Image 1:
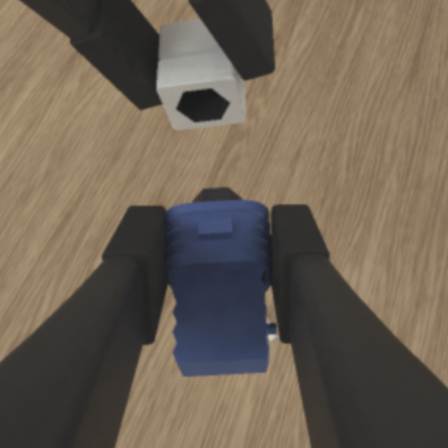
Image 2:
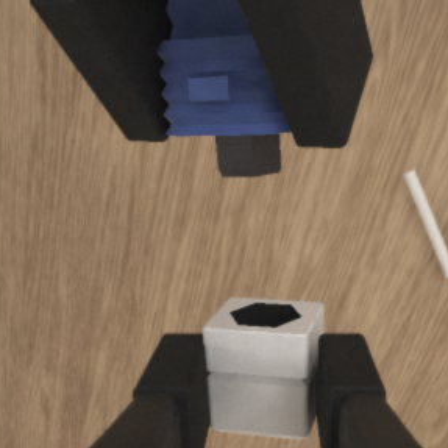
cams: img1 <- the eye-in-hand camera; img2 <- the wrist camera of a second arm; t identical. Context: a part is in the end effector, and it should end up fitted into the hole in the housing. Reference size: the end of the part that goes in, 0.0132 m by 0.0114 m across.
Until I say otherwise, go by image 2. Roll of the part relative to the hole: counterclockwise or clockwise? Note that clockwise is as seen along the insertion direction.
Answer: clockwise
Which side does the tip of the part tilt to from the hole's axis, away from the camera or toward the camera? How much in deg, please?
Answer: toward, 1°
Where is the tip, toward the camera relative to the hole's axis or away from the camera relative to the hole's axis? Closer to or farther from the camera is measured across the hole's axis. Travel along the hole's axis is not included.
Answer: away
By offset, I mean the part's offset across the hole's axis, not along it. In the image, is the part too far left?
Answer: Yes
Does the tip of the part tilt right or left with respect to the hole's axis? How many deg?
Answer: right, 2°
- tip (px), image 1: [217, 198]
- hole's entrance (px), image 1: [202, 106]
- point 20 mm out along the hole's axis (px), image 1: [201, 168]
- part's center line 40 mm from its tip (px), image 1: [222, 350]
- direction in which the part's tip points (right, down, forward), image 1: [-0.04, -0.90, 0.43]
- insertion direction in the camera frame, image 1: [-0.01, -0.90, 0.43]
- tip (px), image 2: [249, 172]
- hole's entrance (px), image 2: [265, 314]
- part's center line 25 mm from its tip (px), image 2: [239, 25]
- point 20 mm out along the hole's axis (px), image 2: [261, 215]
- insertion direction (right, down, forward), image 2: [0.02, 0.89, 0.45]
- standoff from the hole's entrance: 27 mm
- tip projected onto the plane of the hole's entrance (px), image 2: [254, 307]
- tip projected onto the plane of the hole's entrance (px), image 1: [217, 113]
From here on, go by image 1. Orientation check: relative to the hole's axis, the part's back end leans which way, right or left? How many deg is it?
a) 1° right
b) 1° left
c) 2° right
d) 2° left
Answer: c
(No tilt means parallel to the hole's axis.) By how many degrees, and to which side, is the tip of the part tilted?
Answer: 2° to the left
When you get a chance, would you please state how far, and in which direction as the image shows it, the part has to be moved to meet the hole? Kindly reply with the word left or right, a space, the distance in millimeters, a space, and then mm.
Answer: left 4 mm
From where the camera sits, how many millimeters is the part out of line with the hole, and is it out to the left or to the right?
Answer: 4 mm, to the right
